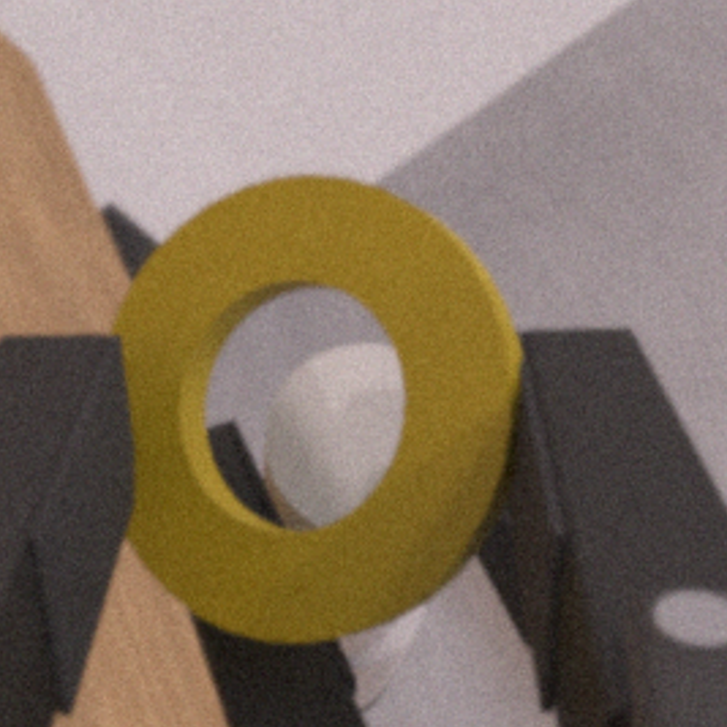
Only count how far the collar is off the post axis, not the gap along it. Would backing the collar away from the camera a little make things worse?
No

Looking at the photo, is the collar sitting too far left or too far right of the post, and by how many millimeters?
Too far left, 5.6 mm

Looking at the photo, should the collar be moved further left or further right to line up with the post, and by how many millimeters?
Further right, 5.6 mm

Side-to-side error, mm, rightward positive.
-5.6 mm

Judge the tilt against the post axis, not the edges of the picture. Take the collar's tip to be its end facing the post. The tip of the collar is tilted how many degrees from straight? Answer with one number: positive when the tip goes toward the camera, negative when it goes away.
-22.0°

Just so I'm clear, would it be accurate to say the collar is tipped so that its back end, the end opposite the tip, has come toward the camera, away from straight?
Yes

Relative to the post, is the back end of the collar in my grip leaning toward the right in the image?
No

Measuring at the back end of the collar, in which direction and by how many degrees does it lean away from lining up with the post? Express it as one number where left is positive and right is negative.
+26.2°

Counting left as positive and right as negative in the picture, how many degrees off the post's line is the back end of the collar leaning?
26.2°
